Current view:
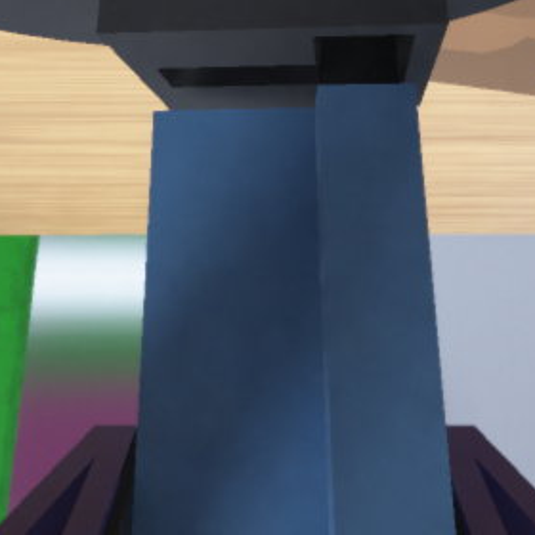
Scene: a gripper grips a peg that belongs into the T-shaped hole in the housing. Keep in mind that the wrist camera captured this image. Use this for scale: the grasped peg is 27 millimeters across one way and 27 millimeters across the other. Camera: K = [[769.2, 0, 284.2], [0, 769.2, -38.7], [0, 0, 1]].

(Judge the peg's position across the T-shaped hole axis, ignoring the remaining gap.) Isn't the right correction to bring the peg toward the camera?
Yes

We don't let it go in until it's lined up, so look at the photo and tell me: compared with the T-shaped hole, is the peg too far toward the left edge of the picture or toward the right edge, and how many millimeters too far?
Toward the left edge, 0.7 mm
